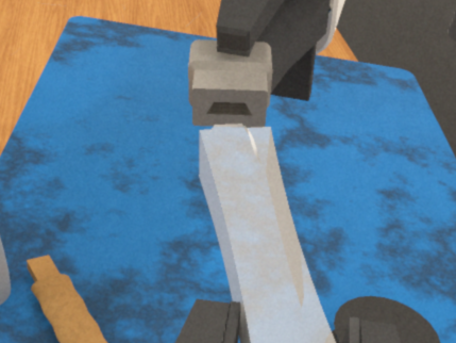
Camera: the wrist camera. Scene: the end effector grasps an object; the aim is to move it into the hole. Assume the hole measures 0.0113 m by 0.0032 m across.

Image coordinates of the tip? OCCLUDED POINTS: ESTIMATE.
(227, 128)
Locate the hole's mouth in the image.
(229, 108)
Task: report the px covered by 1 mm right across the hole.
4.1
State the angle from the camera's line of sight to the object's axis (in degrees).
34 degrees
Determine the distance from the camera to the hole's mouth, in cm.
15.9 cm
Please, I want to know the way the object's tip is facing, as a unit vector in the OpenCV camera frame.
[-0.16, -0.75, 0.65]
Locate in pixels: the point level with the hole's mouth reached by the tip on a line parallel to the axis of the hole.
(228, 75)
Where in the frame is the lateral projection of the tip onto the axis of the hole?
(228, 162)
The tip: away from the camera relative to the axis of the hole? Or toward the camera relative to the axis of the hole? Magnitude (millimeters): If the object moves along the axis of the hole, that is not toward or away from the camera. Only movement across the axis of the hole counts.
toward, 8 mm
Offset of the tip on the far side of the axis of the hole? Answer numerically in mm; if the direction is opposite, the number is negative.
-8
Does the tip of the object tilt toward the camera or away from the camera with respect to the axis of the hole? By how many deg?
toward, 2 degrees
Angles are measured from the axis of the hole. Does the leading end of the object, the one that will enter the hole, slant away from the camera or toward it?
toward
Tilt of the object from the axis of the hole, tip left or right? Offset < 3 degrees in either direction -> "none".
left
